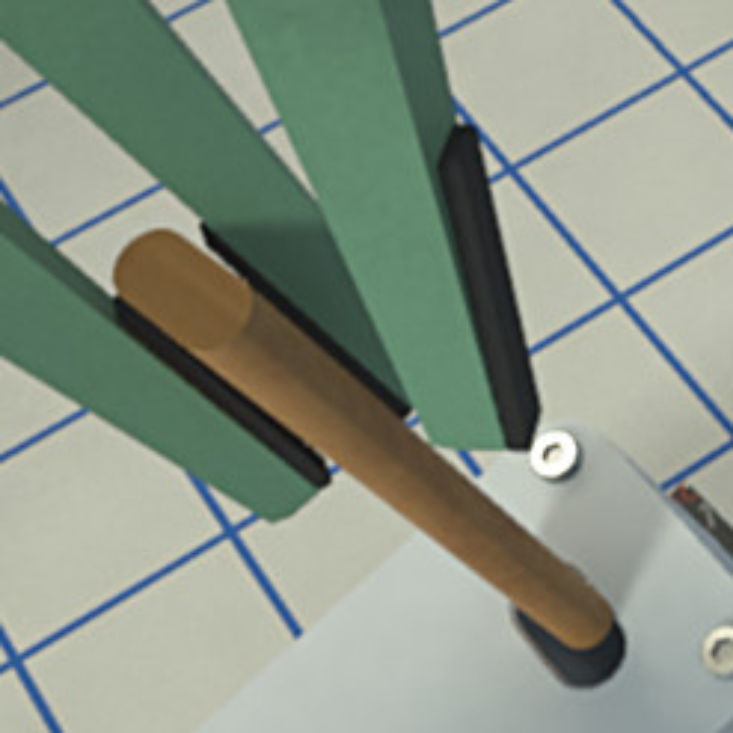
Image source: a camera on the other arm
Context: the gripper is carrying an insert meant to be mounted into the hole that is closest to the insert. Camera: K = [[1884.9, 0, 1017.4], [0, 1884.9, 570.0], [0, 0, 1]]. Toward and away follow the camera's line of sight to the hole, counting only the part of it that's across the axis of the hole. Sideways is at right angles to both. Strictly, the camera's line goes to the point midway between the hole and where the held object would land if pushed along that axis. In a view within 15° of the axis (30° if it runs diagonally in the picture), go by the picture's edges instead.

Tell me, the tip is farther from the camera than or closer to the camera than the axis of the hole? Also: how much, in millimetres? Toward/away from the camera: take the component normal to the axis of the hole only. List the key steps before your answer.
Tip at [560, 601], hole at [568, 624]
Gap along the axis ≈ 0.3 mm
Pushed straight in, it lands at [562, 602]
Its miss has a component of 18.4 px farther from the camera
Scale that way ≈ 8.09 px/mm
Offset = 18.4 / 8.09 = 2.3 mm
=> 2.3 mm farther
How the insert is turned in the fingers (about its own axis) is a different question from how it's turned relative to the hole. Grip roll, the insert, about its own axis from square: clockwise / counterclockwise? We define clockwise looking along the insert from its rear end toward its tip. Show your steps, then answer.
Across its tip, its midline runs from [541, 625] to [580, 578]
Square in the fingers, that would run from [537, 620] to [584, 583]
So it's rolled about 13° counterclockwise
=> counterclockwise
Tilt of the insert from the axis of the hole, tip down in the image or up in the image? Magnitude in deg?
2° down
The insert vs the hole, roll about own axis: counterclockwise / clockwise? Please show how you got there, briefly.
Across its tip, its midline runs from [541, 625] to [580, 578]
Matched to the hole, that would run from [538, 621] to [583, 582]
So it's rolled about 11° counterclockwise
=> counterclockwise
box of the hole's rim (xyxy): [514, 565, 624, 685]
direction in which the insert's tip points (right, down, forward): [0.19, 0.36, 0.91]
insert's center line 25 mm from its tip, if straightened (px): [445, 520]
